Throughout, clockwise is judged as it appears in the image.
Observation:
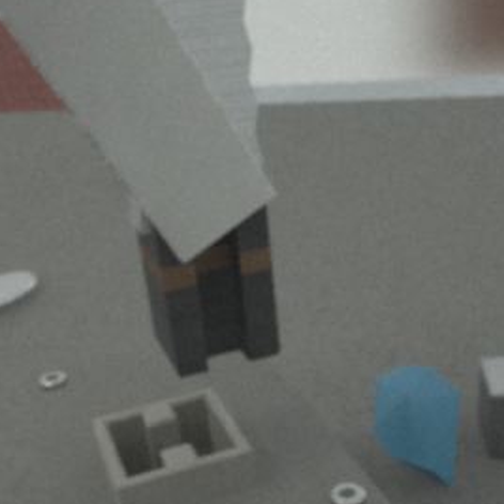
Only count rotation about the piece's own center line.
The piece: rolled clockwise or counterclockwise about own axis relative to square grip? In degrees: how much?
0°
